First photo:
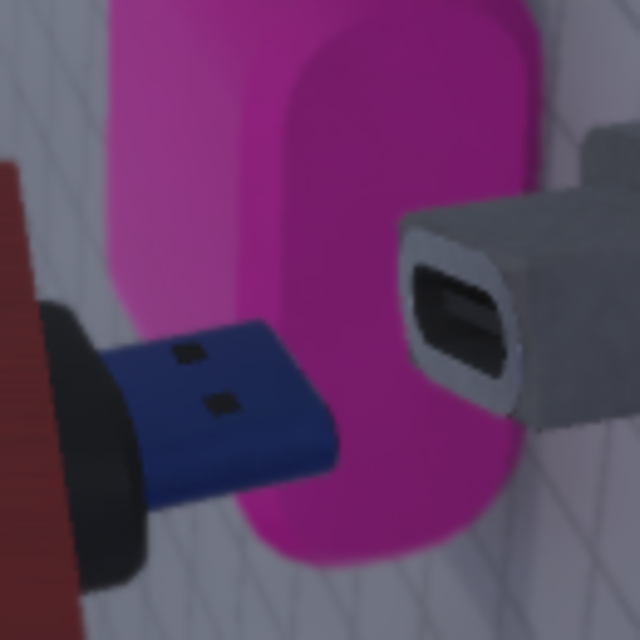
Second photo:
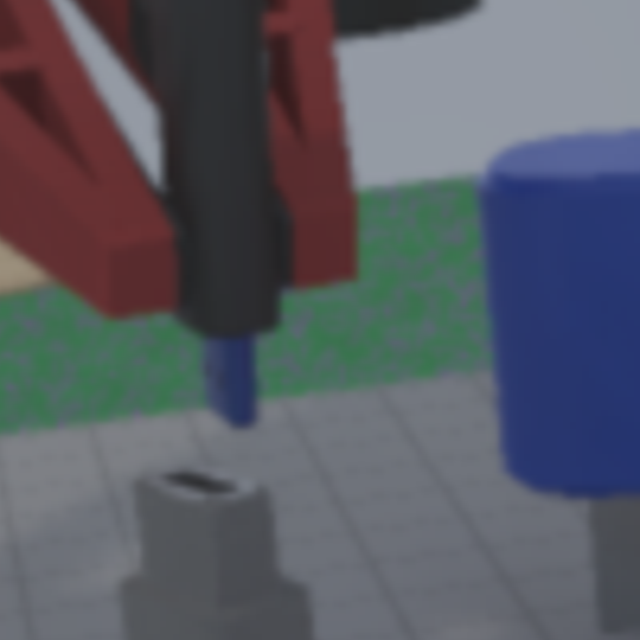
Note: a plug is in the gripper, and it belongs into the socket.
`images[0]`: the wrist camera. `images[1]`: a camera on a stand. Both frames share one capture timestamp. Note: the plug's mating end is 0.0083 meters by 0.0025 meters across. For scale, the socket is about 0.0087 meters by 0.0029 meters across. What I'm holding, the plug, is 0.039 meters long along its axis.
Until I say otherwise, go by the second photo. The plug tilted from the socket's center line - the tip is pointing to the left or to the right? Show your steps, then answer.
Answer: Tip at [232, 416]
20 mm back along its center line: [215, 146]
If it were straight, that would be at [201, 148]
The difference has a component of 13.6 px to the right
At about 13.93 px/mm, that's 13.6 / 13.93 = 1.0 mm
Its tail end leans asin(1.0 / 20) = 3° that way, so its tip points to the left
Answer: Left
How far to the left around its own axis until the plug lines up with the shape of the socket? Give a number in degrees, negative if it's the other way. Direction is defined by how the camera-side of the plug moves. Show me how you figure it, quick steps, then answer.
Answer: Across its tip, its midline runs from [216, 418] to [248, 414]
Matched to the socket, that would run from [217, 419] to [246, 413]
So it's rolled about 16° to the left
Answer: -16
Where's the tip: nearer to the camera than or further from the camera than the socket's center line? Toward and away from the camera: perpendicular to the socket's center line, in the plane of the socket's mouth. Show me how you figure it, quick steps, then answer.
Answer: The second photo: tip at [232, 416], socket at [200, 483]
The first photo: tip at [300, 392], socket at [458, 319]
Let g be the gap along the axis, d the offset away from the second photo's camera, and s the offset to the right in the second photo
s ≈ 2.9 mm
In the second photo it looks 4.6 mm out along the axis: 0.96 g + 0.27 d = 4.6
In the first photo it looks 1.5 mm across the axis (down is positive): 0.68 d + 0.73 s = 1.5
Solving: g = 5.0 mm, d = -0.9 mm
Answer: Nearer
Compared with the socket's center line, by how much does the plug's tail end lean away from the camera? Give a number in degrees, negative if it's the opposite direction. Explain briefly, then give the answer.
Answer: If it were straight, the plug would be seen about 76° from end-on
It's seen about 76° from end-on
Its tail end leans 76 - 76 = 0°
Answer: 0
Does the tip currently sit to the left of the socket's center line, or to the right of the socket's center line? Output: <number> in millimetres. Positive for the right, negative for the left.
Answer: 2.9
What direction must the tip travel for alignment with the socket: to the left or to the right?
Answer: Left
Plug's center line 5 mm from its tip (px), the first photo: [159, 422]
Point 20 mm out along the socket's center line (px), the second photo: [169, 219]
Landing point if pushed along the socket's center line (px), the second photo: [239, 482]
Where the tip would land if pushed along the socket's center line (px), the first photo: [440, 369]
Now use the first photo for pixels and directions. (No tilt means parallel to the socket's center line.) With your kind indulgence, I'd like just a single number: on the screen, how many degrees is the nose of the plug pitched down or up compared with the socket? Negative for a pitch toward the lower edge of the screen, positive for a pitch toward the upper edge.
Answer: +2°
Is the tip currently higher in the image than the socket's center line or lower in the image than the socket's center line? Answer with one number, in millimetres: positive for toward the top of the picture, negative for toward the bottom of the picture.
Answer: -1.5
